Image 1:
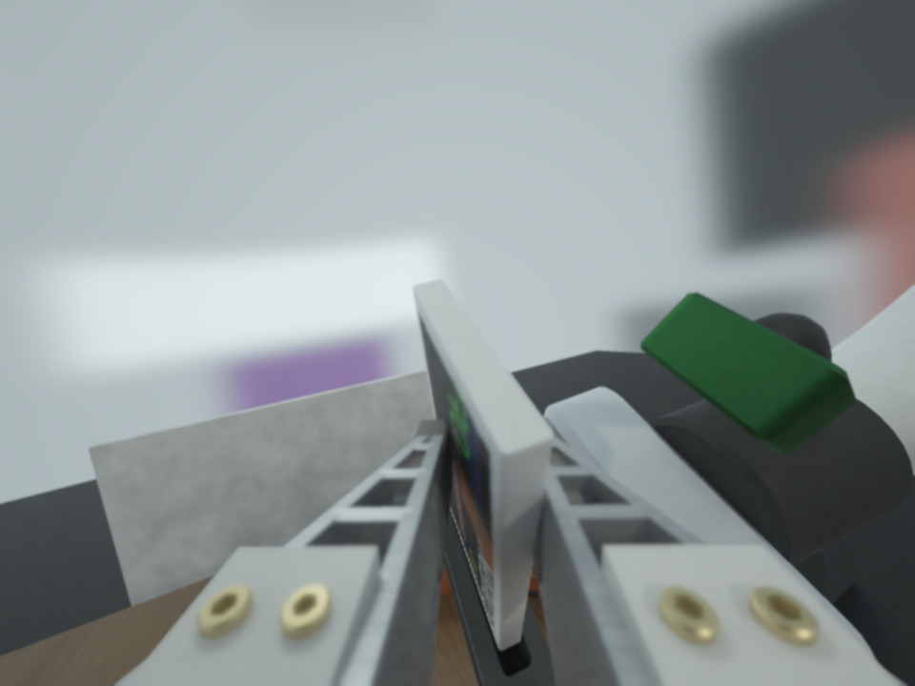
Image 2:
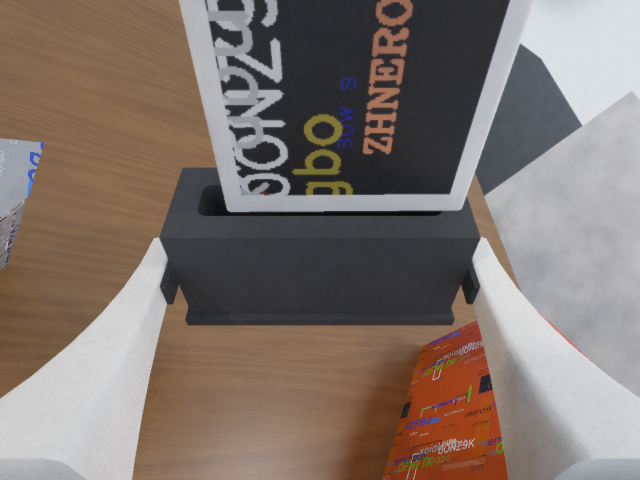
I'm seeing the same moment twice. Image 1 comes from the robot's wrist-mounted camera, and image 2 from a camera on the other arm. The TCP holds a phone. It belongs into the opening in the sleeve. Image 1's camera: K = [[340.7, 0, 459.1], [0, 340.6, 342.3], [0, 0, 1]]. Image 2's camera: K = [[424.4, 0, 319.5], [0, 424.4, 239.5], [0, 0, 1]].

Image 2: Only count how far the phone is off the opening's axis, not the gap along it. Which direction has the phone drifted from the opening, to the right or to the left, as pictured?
It has drifted to the right.
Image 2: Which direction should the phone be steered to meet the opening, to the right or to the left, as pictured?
It should be steered to the left.
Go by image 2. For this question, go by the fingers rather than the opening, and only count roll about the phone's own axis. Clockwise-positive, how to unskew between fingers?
+21°
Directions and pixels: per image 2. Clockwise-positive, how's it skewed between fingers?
-21°
